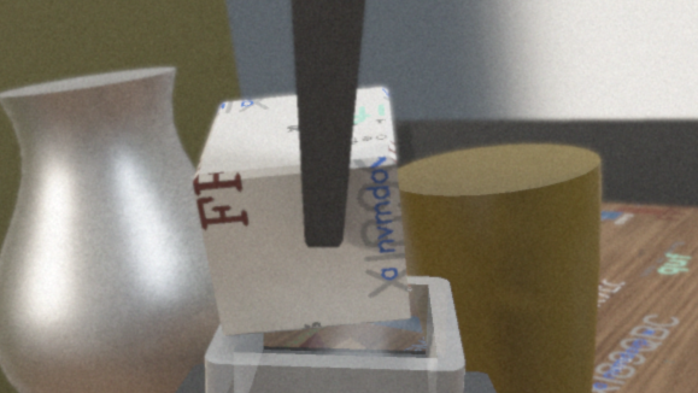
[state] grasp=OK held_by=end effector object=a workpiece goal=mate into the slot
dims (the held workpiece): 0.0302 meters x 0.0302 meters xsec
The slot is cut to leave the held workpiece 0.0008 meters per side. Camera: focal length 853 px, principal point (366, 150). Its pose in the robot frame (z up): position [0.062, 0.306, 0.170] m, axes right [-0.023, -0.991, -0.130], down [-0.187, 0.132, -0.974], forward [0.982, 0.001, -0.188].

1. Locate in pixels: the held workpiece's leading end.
(320, 278)
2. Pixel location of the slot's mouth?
(340, 314)
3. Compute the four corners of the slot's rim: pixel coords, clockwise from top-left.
(262, 279), (428, 284), (437, 358), (233, 352)
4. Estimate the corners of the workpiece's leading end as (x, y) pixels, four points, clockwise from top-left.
(248, 244), (395, 230), (404, 319), (230, 335)
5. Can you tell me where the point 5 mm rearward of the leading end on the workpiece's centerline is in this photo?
(316, 254)
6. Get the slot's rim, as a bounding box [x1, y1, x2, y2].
[233, 279, 437, 358]
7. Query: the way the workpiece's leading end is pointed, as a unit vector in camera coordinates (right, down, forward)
[0.10, 0.90, 0.42]
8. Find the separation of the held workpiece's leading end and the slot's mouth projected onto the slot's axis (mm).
5.0 mm
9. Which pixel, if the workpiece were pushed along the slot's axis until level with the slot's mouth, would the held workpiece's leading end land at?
(319, 305)
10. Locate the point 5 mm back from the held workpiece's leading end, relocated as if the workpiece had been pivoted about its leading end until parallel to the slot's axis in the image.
(320, 251)
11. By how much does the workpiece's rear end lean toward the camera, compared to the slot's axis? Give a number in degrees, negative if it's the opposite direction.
+13.1
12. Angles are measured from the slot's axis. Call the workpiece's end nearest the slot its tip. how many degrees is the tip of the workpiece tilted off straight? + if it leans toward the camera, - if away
-13.1°
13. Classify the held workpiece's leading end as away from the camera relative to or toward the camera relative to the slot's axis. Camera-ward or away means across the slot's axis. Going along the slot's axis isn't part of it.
Away
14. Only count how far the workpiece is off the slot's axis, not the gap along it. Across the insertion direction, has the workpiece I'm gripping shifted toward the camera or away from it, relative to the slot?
It has shifted away from the camera.
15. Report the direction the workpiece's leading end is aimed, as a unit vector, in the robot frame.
[0.25, 0.02, -0.97]
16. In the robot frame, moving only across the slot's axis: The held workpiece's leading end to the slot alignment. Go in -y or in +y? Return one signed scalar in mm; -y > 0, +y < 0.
+3.7
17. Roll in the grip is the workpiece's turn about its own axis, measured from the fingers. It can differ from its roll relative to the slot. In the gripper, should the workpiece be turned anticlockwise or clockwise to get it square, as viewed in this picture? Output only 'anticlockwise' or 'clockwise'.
anticlockwise
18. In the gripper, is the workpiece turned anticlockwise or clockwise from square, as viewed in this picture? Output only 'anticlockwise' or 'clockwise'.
clockwise
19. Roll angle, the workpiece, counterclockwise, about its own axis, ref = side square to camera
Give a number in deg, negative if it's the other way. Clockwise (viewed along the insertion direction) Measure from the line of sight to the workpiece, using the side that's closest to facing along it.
-6.1
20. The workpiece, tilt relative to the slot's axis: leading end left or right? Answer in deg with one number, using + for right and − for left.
+7.1
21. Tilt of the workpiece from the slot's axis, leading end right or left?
Right
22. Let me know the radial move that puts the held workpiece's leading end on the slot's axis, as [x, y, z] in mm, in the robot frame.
[-4.1, -3.7, -0.6]
